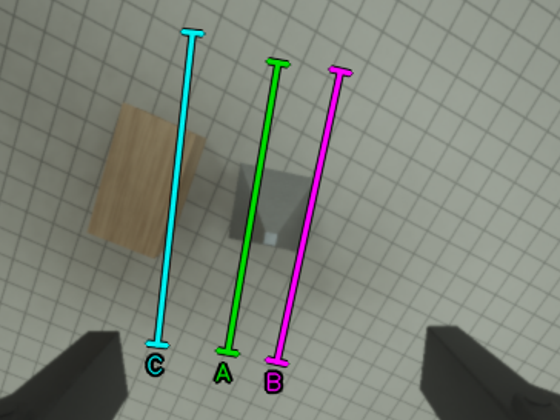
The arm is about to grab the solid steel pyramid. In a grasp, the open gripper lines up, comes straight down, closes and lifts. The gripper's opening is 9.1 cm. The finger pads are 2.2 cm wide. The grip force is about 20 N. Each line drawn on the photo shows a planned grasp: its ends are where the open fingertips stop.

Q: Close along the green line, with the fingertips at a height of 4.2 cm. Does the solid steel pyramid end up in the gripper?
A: Yes.
